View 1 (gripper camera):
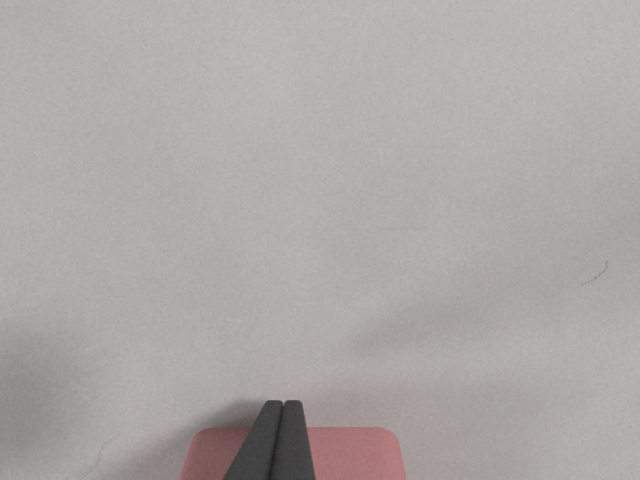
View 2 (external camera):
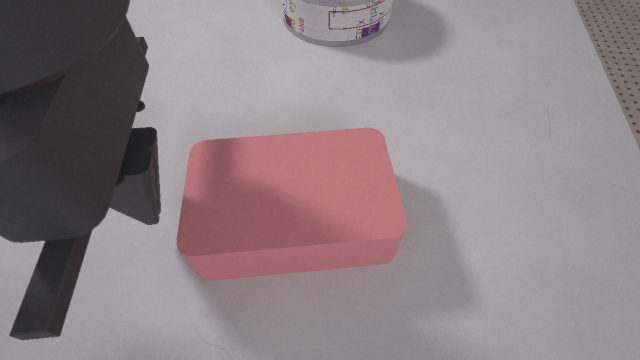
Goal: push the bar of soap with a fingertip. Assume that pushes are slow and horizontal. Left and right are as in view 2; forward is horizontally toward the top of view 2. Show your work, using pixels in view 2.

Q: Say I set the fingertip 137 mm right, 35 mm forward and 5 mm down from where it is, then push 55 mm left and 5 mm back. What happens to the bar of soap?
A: Center of mass: (292, 200)
Path: (432, 163) to (329, 172)
Looking along the push, its line passes 20 mm right of the center of mass.
Pushing on the right turns it counterclockwise.
Answer: It slides, and turns counterclockwise by about 15° (seen from above).
